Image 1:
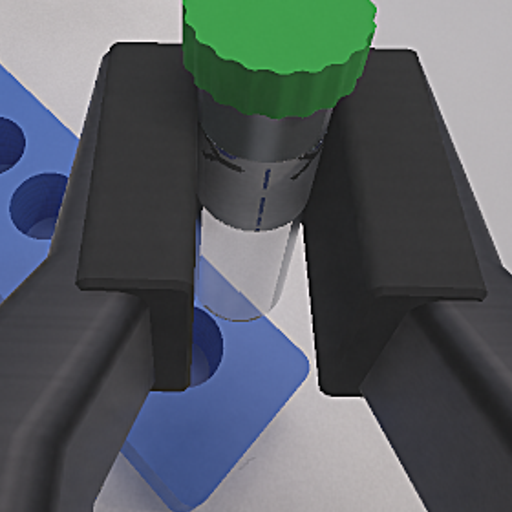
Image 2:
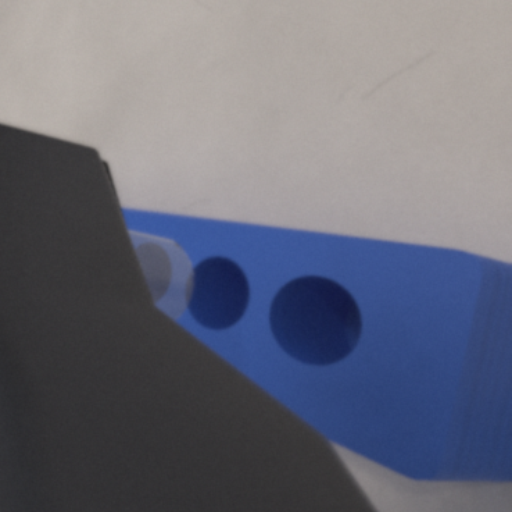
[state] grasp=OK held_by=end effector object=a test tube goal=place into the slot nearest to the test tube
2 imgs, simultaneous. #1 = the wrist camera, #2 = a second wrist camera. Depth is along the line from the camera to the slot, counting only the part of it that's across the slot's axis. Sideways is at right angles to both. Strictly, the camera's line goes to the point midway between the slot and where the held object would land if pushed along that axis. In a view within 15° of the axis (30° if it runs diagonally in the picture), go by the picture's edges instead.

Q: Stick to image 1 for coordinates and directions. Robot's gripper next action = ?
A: Swing the test tube's back end 6° right and 4° to the near side, pivoting on its tip. Move the test tube 5 mm left. Then push it straight in.
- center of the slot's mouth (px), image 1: (182, 344)
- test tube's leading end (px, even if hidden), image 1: (237, 280)
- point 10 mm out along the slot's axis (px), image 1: (187, 329)
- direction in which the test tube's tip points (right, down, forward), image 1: [-0.01, 0.65, 0.76]
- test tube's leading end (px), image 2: (164, 284)
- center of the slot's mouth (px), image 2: (311, 319)
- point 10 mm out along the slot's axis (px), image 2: (272, 313)
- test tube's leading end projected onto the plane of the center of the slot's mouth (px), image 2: (339, 314)
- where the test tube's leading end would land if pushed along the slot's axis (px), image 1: (206, 352)
